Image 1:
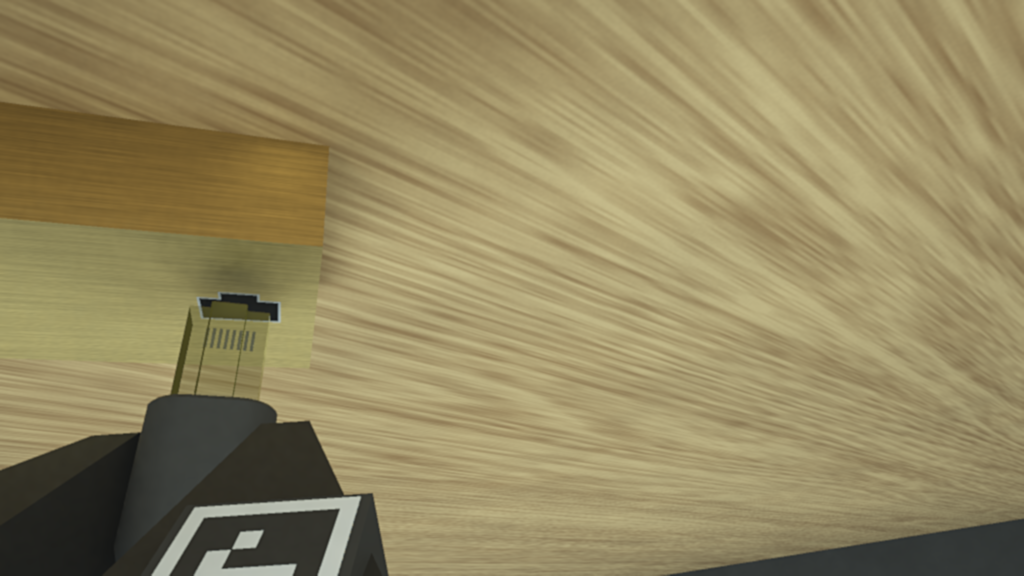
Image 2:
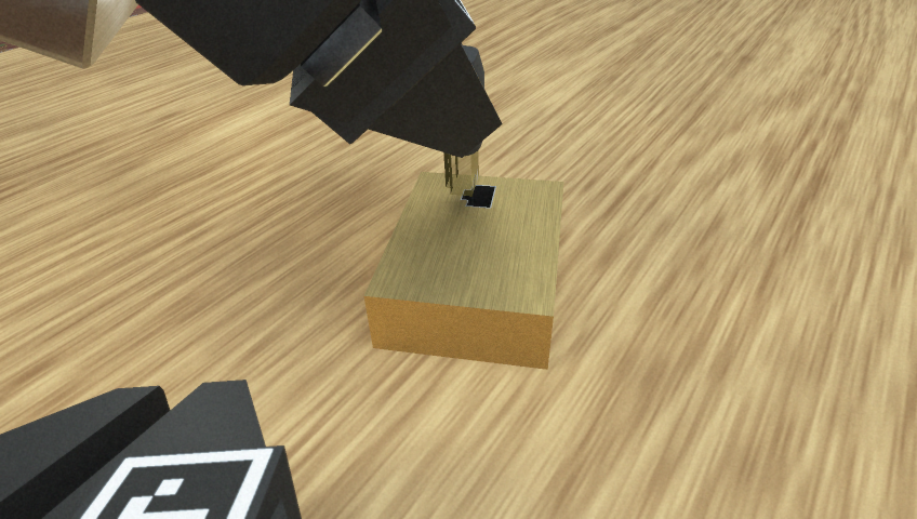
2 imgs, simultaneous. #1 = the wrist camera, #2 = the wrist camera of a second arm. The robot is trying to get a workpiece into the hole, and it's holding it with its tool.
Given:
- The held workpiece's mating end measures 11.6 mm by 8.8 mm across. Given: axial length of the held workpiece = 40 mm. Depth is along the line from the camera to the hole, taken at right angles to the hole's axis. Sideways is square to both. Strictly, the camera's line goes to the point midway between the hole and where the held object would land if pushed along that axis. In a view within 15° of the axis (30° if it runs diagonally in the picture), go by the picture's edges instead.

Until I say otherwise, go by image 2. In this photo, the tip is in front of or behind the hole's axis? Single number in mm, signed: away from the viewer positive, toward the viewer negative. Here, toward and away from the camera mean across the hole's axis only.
0.1
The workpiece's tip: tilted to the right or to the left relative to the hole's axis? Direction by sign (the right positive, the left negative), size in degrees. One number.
0.8
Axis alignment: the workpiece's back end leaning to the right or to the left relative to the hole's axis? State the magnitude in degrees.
0.8 degrees left
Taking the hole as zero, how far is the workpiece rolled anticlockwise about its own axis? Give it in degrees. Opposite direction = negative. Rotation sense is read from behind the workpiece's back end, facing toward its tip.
-1.5
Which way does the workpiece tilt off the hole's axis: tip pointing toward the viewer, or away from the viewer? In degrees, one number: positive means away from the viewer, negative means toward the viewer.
2.0
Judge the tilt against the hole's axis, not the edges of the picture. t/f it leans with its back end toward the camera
true
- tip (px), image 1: (231, 318)
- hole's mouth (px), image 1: (240, 310)
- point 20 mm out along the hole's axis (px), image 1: (225, 425)
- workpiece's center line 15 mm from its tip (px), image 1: (215, 408)
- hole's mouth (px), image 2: (481, 196)
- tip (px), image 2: (465, 185)
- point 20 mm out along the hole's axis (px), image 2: (481, 137)
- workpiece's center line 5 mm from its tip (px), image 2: (464, 171)
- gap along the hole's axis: 4.0 mm
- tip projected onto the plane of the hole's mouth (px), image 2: (465, 196)
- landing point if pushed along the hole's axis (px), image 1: (234, 296)
